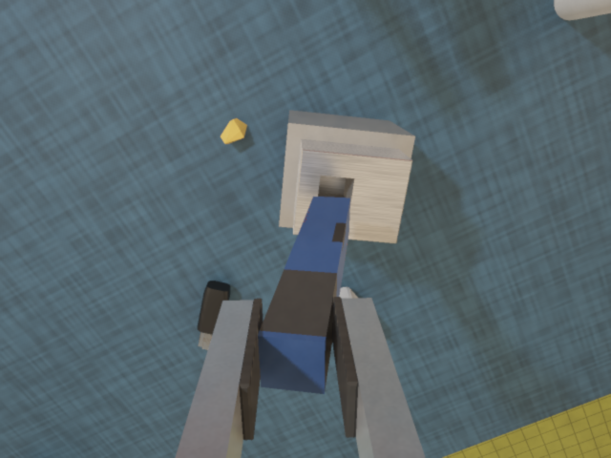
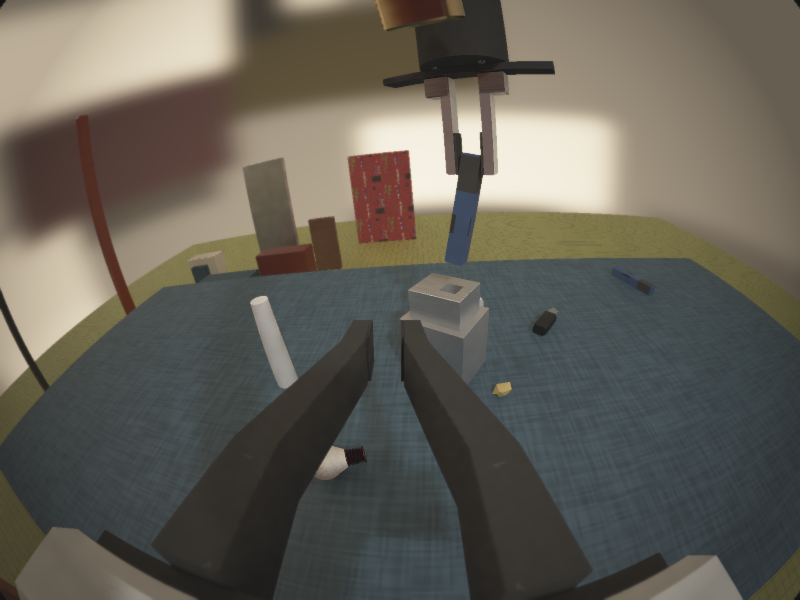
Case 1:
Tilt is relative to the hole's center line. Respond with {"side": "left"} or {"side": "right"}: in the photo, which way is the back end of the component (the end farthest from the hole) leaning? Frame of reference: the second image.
{"side": "right"}
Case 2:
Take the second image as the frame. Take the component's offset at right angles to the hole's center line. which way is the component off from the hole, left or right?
right
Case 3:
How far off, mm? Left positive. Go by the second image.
-4 mm
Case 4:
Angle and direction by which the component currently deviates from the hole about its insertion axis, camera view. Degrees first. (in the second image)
6° counterclockwise
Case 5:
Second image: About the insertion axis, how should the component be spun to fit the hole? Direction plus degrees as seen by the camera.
CW 6°
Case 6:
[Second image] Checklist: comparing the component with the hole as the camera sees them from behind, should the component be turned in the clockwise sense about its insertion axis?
Yes
